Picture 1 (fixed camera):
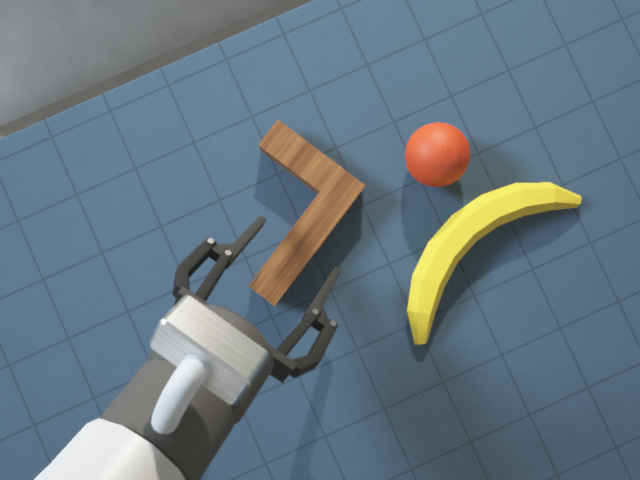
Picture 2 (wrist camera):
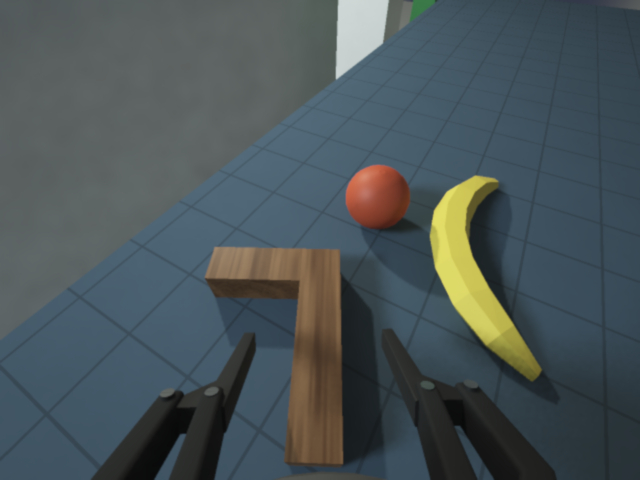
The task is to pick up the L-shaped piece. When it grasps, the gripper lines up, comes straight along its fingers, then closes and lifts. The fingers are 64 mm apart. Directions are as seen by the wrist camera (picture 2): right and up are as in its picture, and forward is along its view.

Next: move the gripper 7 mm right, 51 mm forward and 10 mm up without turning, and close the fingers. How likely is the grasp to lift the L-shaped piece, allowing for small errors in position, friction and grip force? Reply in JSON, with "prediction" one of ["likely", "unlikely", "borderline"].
{"prediction": "likely"}
